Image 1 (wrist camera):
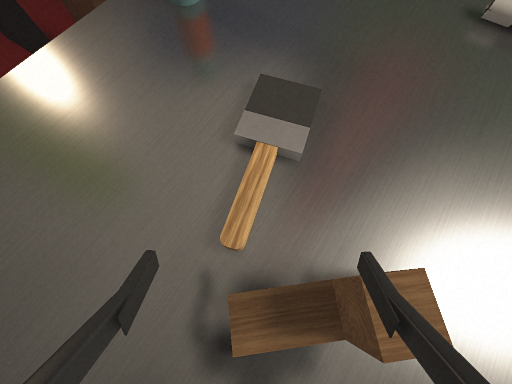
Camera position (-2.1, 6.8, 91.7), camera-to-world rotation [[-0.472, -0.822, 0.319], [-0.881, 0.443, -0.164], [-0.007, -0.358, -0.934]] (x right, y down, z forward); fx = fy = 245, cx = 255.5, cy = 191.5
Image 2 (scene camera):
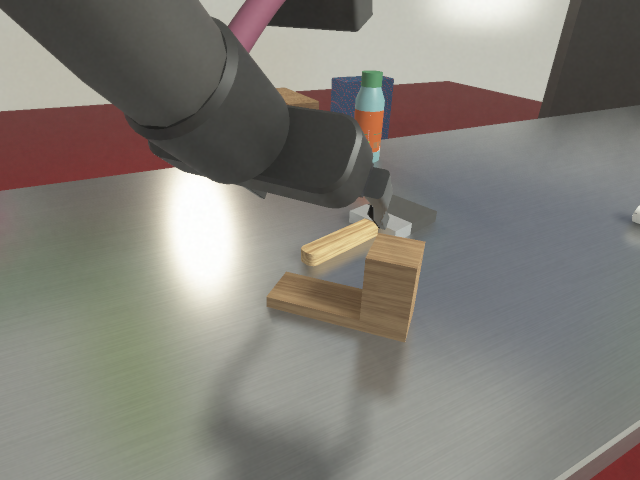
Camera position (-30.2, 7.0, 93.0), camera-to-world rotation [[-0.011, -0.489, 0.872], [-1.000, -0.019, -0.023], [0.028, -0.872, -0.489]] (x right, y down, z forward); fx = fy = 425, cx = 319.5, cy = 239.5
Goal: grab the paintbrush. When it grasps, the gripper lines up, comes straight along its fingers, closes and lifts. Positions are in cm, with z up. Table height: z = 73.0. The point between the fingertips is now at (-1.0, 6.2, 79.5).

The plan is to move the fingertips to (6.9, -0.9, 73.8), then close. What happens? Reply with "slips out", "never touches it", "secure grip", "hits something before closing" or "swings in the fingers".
secure grip

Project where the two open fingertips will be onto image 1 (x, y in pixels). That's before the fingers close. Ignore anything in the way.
(230, 140) and (344, 140)

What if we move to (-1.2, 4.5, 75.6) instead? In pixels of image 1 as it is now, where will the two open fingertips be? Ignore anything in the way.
(208, 255) and (360, 256)

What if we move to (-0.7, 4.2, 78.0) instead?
(199, 238) and (375, 240)

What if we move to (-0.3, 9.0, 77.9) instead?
(115, 275) and (297, 276)

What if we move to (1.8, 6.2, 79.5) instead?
(139, 210) and (326, 210)
